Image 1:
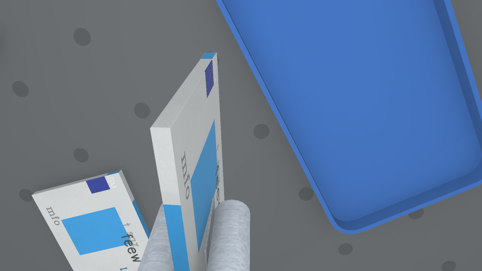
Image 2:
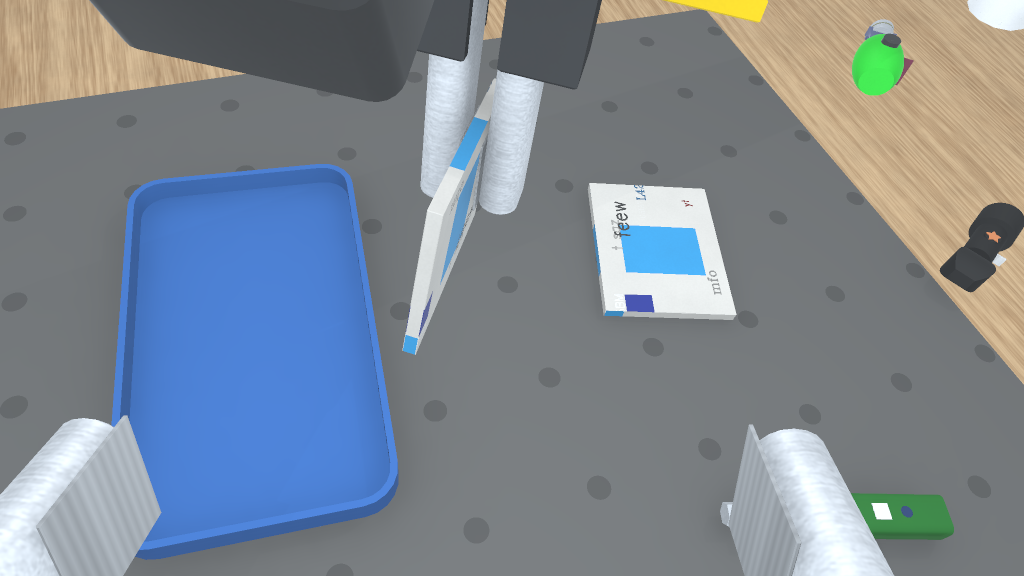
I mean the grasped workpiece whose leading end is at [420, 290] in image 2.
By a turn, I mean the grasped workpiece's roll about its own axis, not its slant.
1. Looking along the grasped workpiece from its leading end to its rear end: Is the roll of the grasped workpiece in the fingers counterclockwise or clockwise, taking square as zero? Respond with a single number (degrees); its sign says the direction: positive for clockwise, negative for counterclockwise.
4
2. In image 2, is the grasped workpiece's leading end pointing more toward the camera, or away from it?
Toward
